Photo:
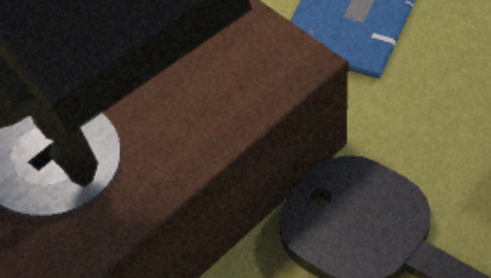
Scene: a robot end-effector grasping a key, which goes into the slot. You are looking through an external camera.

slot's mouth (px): (48, 154)
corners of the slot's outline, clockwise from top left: (27, 162), (57, 137), (68, 147), (38, 171)
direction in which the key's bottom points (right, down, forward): [0.19, 0.57, 0.80]
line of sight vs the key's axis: 38.0°
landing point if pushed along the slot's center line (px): (86, 186)

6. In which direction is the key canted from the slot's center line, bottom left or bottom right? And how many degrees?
right, 9.7°

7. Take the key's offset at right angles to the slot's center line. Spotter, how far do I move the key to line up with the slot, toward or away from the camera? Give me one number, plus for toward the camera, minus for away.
-8.1 mm

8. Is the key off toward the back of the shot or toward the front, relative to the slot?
Toward the front

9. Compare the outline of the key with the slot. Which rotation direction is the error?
Clockwise

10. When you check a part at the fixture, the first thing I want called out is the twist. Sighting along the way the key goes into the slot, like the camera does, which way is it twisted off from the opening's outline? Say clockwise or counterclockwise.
clockwise
